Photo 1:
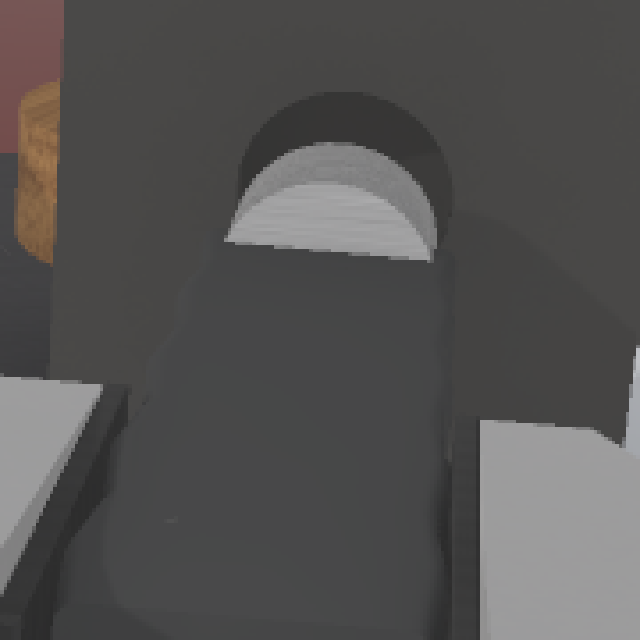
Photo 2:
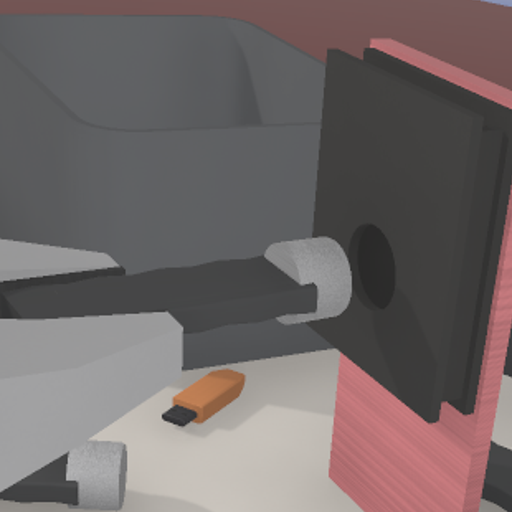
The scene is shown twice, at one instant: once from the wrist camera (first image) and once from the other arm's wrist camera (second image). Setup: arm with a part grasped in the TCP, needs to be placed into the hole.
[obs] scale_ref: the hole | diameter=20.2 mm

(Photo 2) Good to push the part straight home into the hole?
Yes. It's lined up and straight, so slide it straight in.
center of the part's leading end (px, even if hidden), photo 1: (336,238)
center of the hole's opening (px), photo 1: (344,196)
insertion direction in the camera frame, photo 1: [-0.01, -0.26, 0.97]
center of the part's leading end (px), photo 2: (331,276)
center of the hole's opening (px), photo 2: (371,267)
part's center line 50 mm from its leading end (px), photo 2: (119,308)
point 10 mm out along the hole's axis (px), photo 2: (333,273)
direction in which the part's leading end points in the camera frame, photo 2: [0.83, -0.20, 0.52]
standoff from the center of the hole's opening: 10.5 mm
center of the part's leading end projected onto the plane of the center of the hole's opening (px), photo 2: (370,270)
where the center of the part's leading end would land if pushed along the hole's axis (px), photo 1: (344,203)
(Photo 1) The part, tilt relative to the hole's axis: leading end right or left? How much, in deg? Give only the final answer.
0°
